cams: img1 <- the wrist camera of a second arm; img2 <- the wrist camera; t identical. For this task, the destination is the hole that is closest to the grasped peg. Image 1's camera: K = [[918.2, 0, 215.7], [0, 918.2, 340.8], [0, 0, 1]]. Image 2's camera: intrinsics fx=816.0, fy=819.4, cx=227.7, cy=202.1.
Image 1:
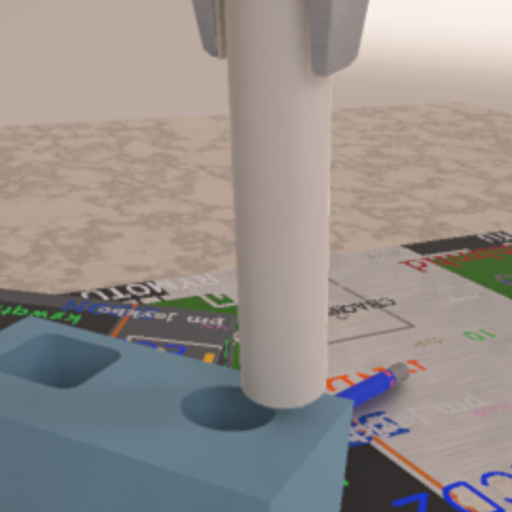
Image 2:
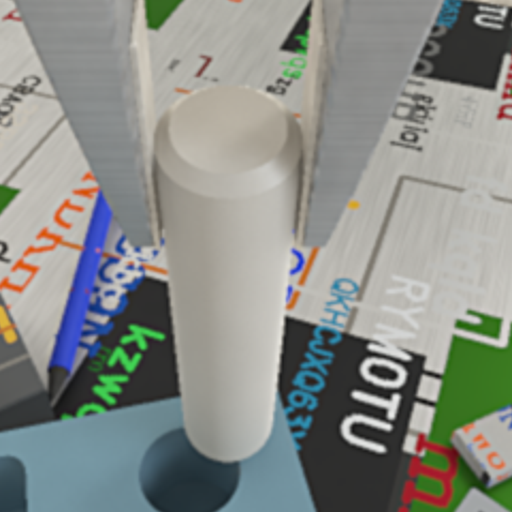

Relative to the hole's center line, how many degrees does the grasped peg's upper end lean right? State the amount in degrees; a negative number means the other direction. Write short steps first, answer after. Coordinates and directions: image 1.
Bottom at (283, 390)
50 mm back along its center line: (280, 171)
If it were straight, that would be at (304, 158)
The difference has a component of 23.5 px left
At about 5.31 px/mm, that's 23.5 / 5.31 = 4.4 mm
Its upper end leans asin(4.4 / 50) = 5° that way, so its bottom points right
Final answer: -5

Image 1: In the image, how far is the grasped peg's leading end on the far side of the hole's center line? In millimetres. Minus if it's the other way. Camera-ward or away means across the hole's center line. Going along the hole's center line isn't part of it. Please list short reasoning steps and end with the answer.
Image 1: bottom at (283, 390), hole at (228, 407)
Image 2: bottom at (228, 421), hole at (189, 471)
Let g be the gap along the axis, d the offset away from image 1's camera, and s the offset to the right in image 1
s ≈ 11.6 mm
In image 1 it looks 4.5 mm out along the axis: 0.88 g + 0.47 d - 0.02 s = 4.5
In image 2 it looks 8.8 mm out along the axis: 0.49 g + 0.77 d + 0.4 s = 8.8
Solving: g = 3.8 mm, d = 3.0 mm
Final answer: +3.0

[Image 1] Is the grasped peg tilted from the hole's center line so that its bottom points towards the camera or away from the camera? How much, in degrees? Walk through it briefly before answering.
If it were straight, the grasped peg would be seen about 63° from end-on
It's seen about 54° from end-on
Its upper end leans 63 - 54 = 9° towards the camera, so its bottom points away from the camera
Final answer: 9° away

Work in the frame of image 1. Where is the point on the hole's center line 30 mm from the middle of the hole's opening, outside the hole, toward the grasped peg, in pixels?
(236, 275)

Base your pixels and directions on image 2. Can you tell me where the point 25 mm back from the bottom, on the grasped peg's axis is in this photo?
(228, 367)

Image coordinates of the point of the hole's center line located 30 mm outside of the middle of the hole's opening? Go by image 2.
(181, 383)

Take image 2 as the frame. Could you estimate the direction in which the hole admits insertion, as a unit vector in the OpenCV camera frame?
[0.02, 0.74, 0.68]

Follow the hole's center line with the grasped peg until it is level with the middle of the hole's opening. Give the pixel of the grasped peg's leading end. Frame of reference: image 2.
(228, 431)

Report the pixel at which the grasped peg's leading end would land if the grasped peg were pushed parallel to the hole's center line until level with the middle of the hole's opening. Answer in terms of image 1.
(282, 405)
